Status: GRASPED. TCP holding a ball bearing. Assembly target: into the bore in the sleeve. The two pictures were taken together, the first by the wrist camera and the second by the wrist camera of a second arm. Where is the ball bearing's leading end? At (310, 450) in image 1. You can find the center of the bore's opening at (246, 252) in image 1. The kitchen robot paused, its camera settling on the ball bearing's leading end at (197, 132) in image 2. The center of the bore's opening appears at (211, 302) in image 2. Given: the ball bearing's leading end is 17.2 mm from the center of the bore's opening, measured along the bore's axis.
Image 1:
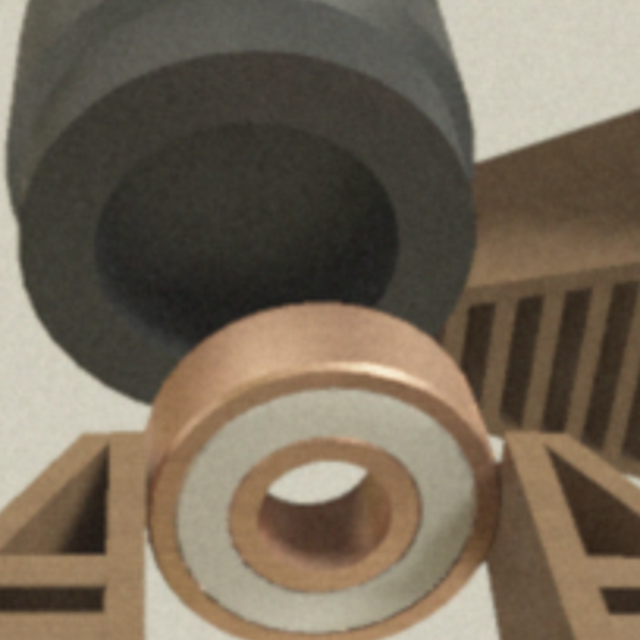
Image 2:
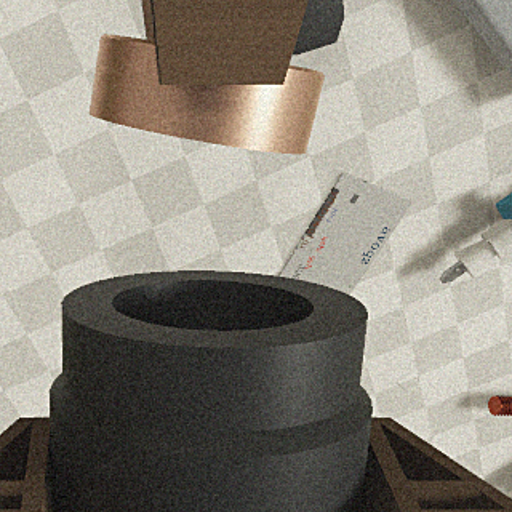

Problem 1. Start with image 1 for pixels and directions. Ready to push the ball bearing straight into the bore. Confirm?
Not yet. Tilt the ball bearing's tail end 2.8° left and 9.0° away from the camera, pivoting on its leading end. Shift the ball bearing 2.8 mm left and 2.8 mm toward the camera. Then slide it straight in.
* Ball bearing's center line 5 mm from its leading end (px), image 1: (320, 498)
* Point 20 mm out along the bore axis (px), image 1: (263, 453)
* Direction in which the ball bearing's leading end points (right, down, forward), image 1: [-0.03, -0.48, 0.87]
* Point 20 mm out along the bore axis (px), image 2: (220, 99)
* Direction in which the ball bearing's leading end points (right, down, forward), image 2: [-0.16, 0.91, 0.37]
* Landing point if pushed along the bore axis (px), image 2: (190, 310)
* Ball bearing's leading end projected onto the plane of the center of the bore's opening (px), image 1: (290, 280)
